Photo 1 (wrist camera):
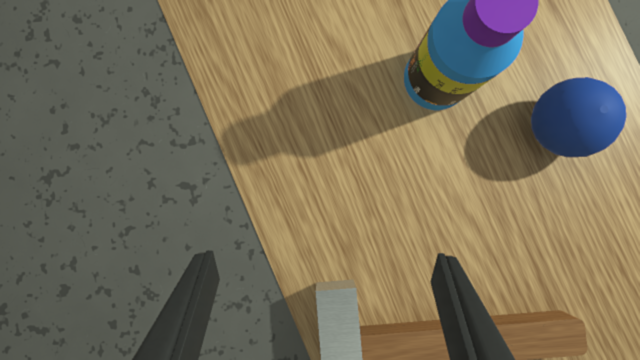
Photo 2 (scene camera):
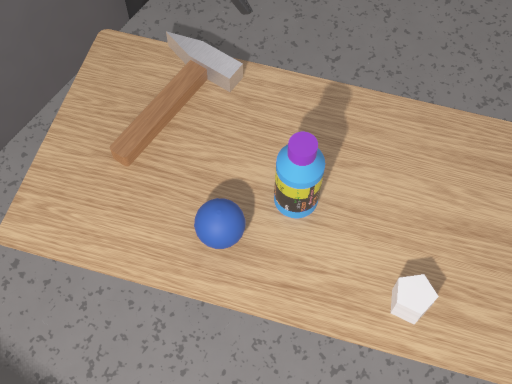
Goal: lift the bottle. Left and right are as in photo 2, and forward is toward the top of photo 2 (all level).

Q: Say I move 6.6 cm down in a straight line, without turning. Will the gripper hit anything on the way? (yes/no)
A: no
